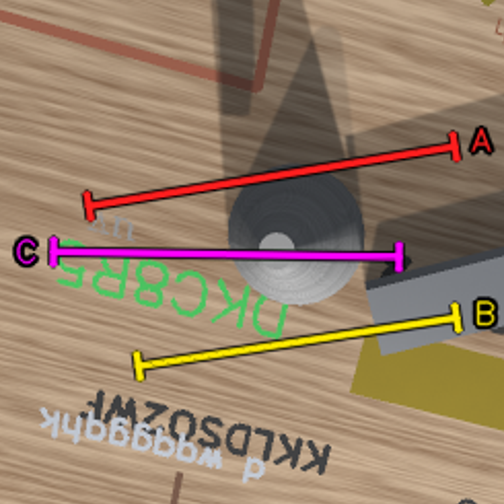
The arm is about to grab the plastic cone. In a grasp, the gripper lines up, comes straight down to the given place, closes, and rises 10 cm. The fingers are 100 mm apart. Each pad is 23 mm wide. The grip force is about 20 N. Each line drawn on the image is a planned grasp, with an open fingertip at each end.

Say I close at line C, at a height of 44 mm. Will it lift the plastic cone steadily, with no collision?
Yes.
